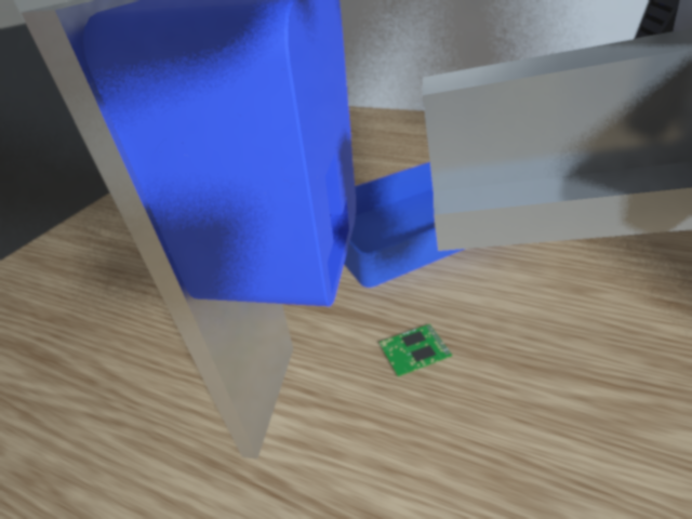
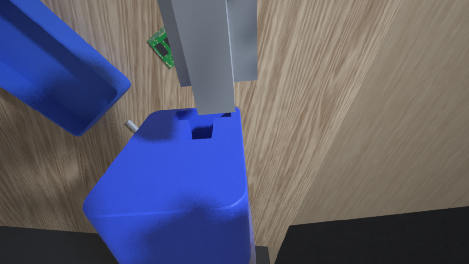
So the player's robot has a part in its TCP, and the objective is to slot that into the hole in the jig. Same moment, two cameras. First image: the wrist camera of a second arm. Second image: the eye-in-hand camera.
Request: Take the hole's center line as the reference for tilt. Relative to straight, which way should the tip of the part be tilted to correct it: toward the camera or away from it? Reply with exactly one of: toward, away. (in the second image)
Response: toward
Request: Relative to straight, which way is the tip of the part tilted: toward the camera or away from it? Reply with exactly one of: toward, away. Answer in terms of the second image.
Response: away
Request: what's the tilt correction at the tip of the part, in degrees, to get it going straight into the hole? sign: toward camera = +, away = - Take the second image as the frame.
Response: +8°
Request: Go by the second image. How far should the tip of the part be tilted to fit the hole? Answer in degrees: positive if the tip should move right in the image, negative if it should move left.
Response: -2°
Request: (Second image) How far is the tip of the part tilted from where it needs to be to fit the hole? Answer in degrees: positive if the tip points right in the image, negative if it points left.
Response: +2°
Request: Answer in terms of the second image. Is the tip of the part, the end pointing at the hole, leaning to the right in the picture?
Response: Yes
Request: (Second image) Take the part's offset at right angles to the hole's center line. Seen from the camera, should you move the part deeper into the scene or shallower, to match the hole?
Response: Deeper
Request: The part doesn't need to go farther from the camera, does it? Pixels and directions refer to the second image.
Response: Yes, it does.
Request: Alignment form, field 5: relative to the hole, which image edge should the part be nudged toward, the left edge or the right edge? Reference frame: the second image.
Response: Left edge
